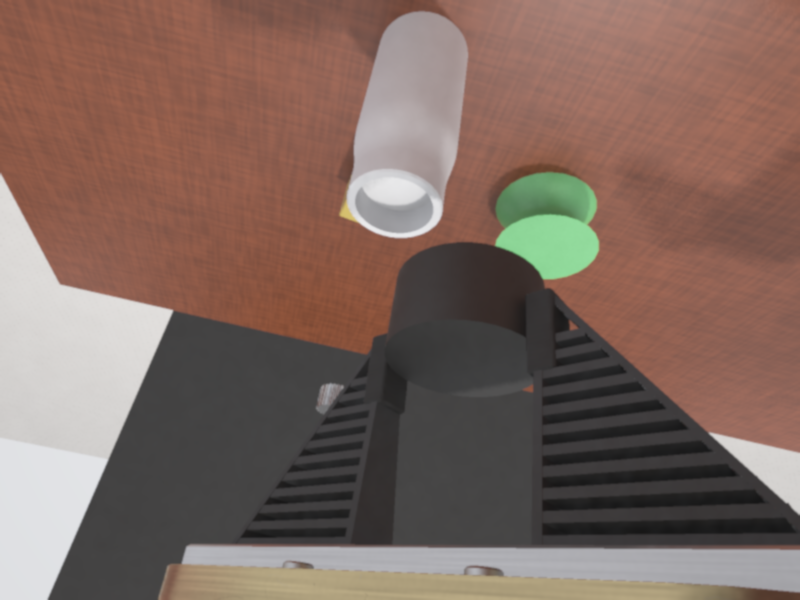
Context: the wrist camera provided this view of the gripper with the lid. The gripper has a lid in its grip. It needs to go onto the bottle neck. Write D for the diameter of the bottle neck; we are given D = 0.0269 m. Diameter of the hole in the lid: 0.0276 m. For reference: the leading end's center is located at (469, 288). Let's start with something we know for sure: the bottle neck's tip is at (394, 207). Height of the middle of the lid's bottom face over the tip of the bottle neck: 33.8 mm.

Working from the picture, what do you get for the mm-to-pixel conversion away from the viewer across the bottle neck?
2.5

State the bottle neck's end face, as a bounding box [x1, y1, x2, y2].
[348, 172, 440, 237]

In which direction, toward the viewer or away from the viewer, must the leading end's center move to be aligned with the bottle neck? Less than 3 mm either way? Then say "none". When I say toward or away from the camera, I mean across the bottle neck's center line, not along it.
away

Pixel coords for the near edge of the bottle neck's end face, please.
(396, 172)

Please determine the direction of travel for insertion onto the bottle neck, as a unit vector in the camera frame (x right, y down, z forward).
[0.14, -0.82, 0.56]

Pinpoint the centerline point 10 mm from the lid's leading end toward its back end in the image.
(466, 326)

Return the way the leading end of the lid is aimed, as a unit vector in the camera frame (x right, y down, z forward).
[0.14, -0.82, 0.56]

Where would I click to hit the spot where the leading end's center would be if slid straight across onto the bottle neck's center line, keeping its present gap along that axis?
(374, 308)
